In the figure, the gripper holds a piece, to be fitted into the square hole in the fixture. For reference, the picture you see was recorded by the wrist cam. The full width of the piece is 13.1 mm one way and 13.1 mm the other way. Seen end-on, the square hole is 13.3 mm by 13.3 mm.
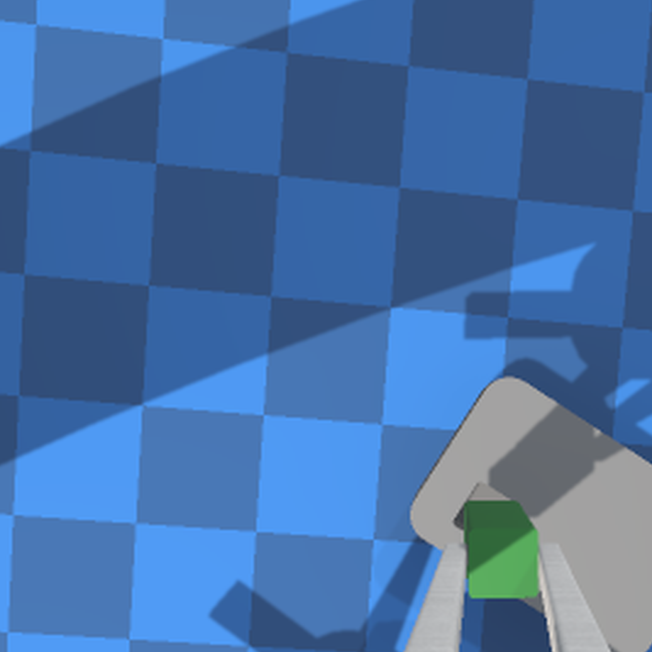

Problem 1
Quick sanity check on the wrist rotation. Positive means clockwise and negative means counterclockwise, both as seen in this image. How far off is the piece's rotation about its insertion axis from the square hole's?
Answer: -33°
